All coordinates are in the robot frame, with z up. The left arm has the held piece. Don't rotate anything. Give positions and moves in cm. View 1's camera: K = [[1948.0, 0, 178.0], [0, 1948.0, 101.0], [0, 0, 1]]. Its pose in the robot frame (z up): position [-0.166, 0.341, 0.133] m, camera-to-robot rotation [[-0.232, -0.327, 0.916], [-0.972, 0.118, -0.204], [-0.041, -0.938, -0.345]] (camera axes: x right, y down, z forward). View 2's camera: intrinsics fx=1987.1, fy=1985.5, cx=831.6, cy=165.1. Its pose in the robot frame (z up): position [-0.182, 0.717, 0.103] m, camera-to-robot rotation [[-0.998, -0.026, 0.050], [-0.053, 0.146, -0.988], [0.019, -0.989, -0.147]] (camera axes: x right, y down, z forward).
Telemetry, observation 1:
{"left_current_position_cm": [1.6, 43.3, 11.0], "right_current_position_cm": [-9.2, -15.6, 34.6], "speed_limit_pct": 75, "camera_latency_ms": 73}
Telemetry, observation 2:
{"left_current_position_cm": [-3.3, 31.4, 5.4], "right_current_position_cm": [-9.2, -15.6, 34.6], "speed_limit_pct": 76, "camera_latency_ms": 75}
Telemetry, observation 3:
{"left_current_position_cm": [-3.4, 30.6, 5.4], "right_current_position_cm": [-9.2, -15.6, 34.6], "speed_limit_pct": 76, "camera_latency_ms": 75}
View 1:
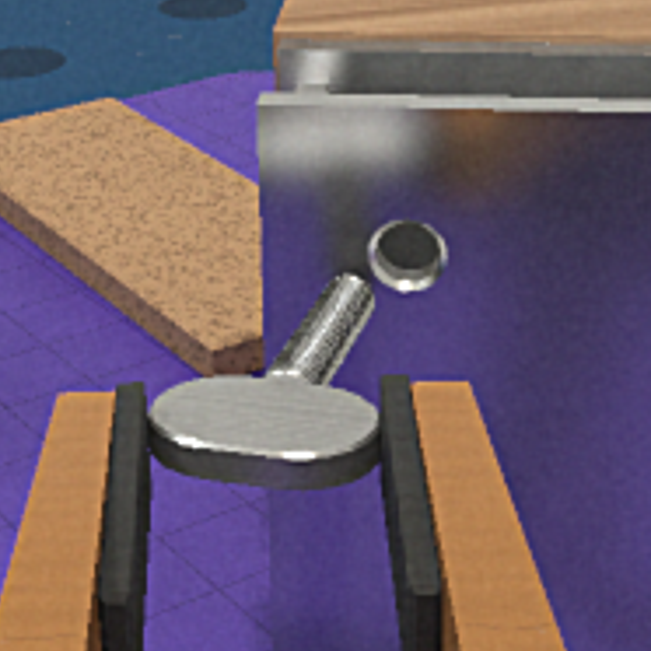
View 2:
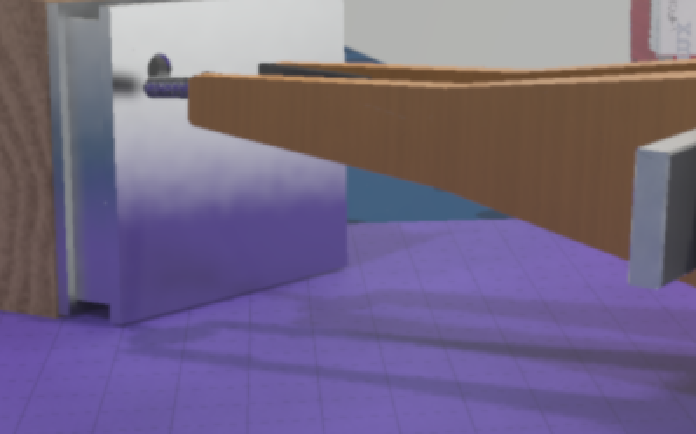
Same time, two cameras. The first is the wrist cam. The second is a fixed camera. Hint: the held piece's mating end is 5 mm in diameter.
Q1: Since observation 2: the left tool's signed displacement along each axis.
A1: [-0.1, -0.8, 0.0]
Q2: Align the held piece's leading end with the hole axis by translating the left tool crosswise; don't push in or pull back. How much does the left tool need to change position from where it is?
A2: [-0.2, -0.5, 0.3]
